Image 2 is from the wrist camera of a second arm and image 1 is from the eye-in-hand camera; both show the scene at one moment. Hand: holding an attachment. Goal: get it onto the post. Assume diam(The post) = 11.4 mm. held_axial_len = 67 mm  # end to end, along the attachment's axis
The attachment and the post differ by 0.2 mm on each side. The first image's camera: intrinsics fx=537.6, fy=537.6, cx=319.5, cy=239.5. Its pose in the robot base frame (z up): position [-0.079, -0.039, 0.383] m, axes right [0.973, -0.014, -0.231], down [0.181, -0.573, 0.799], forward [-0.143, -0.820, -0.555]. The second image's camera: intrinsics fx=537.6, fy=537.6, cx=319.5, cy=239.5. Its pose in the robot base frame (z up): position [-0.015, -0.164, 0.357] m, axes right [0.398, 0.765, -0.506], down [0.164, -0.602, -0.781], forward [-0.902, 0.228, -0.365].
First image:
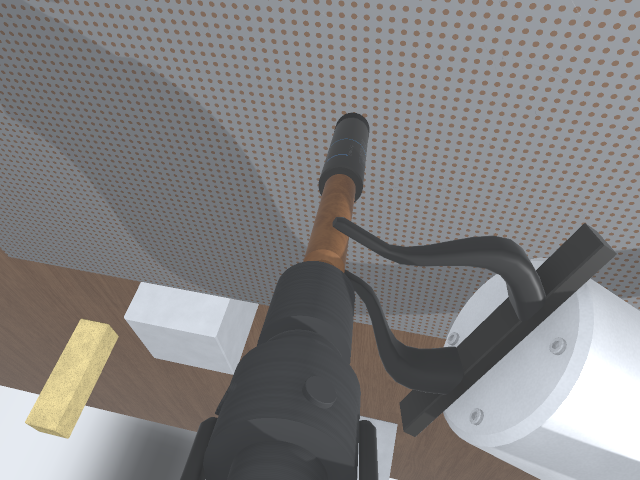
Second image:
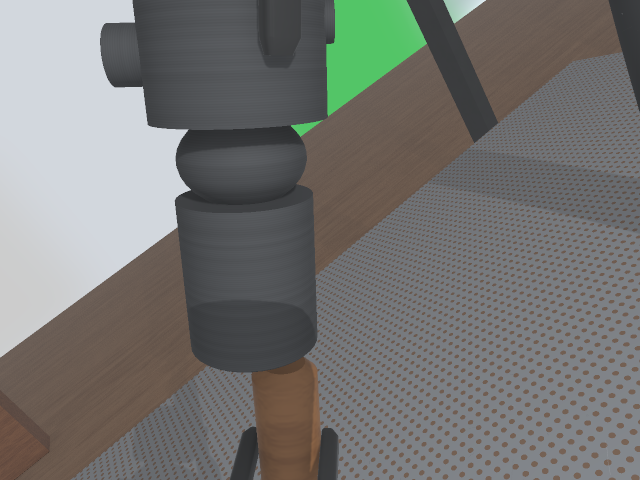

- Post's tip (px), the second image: (283, 362)
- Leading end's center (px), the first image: (315, 295)
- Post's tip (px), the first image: (322, 271)
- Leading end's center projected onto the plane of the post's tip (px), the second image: (257, 366)
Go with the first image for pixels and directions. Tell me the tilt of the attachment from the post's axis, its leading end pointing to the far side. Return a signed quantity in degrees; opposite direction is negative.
1
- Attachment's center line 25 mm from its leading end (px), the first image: (303, 356)
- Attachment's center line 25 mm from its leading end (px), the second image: (244, 193)
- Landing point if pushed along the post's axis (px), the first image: (317, 285)
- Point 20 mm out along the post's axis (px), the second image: (275, 252)
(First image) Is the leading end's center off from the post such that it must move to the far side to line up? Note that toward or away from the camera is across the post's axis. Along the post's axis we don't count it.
No
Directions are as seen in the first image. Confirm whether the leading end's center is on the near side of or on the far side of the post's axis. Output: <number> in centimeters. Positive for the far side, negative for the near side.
0.4
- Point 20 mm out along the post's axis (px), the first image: (313, 315)
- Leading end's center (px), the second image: (255, 339)
